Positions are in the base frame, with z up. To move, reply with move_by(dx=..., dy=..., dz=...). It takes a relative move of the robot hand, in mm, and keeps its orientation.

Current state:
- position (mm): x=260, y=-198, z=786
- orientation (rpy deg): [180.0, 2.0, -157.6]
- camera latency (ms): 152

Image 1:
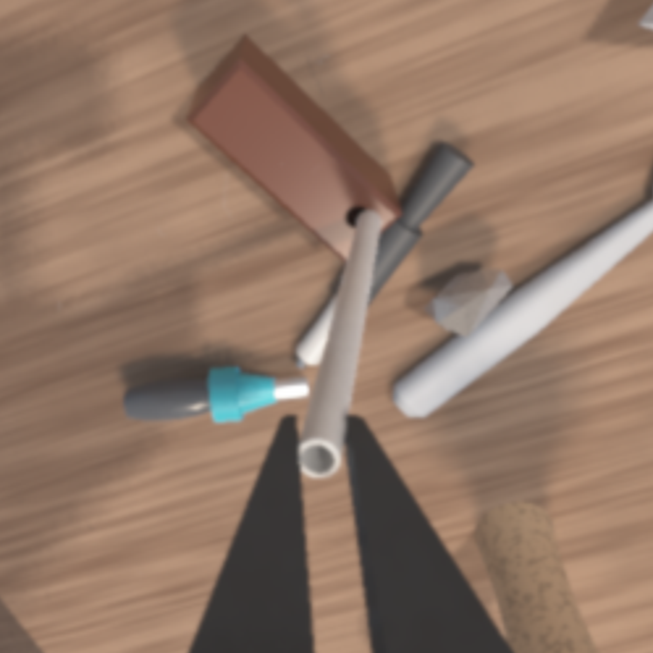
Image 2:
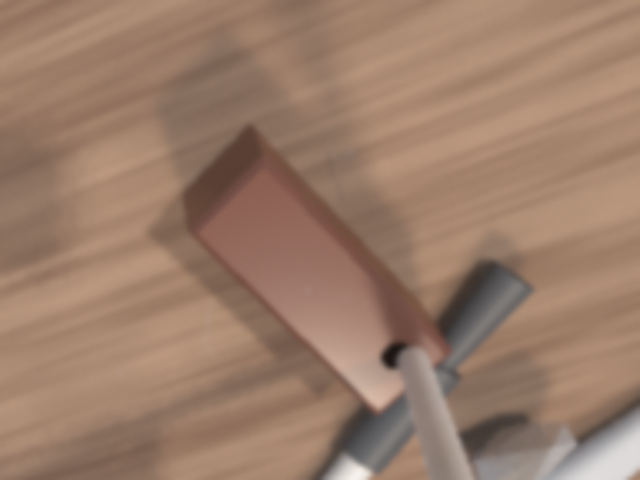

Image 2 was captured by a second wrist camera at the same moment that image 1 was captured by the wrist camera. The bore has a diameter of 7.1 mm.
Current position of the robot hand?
x=260, y=-198, z=786
